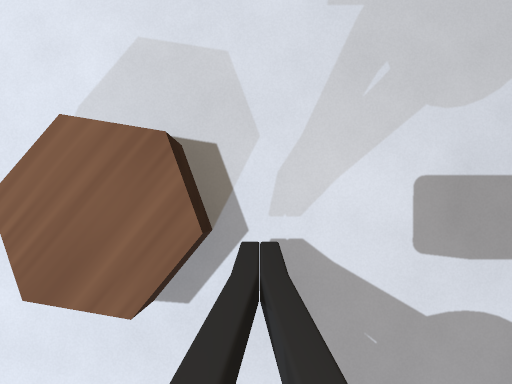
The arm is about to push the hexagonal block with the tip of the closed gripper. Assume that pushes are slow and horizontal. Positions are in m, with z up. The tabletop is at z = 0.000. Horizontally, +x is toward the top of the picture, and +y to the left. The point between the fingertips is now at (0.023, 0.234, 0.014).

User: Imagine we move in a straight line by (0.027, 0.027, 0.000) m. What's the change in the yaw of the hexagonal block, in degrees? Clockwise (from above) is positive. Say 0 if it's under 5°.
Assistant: -25

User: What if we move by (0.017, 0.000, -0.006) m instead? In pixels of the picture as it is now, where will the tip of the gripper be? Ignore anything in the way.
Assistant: (259, 201)
